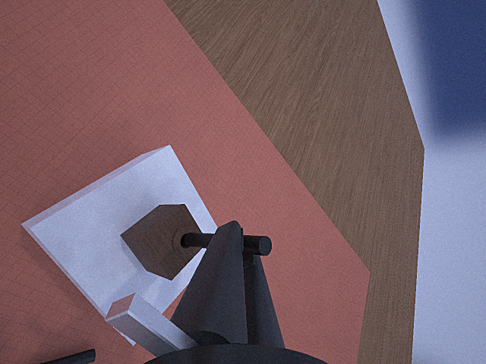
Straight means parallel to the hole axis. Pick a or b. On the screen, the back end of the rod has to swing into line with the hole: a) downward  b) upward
a

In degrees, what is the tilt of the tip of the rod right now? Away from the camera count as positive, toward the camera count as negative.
+3°

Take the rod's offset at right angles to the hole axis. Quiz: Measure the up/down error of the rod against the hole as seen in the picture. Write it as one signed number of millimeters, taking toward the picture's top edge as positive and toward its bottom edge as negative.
+1.7 mm
